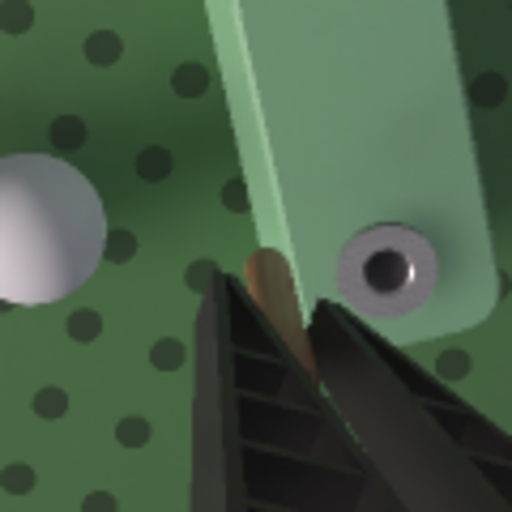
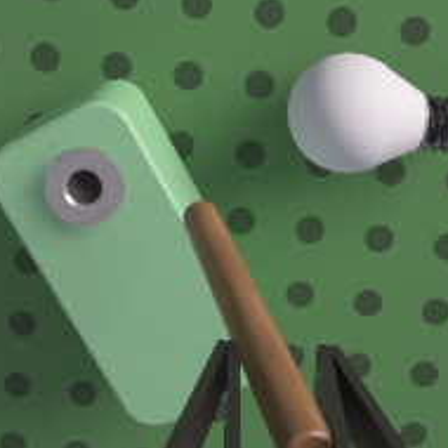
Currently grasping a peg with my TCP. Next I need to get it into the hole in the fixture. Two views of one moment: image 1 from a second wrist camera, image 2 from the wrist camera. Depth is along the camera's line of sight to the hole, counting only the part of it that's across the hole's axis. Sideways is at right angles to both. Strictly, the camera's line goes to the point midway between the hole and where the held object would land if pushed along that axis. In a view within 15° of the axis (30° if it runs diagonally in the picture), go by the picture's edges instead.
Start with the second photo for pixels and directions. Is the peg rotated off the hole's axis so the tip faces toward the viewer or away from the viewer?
Toward
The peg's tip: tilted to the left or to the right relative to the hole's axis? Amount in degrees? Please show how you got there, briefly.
Tip at [199, 216]
50 mm back along its center line: [277, 386]
If it were straight, that would be at [183, 345]
The difference has a component of 105.2 px to the right
At about 8.09 px/mm, that's 105.2 / 8.09 = 13.0 mm
Its rear end leans asin(13.0 / 50) = 15° that way, so its tip points to the left
Answer: 15° left
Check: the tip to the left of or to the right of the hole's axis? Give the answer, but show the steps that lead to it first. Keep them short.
Tip at [199, 216], hole at [83, 188]
Gap along the axis ≈ 13.9 mm
Pushed straight in, it lands at [202, 193]
Its miss has a component of 113.6 px to the right
Scale that way ≈ 5.17 px/mm
Offset = 113.6 / 5.17 = 22.0 mm
Answer: Right
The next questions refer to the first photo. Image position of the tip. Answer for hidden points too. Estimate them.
[267, 268]
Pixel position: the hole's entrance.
[388, 272]
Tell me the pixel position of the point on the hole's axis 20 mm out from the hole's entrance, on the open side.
[431, 326]
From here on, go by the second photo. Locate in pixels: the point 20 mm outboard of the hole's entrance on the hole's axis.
[64, 221]
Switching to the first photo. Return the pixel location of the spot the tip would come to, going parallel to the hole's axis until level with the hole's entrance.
[247, 234]
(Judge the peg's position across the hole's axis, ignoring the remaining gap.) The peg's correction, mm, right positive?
22.2 mm
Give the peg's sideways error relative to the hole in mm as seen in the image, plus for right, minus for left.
-22.2 mm
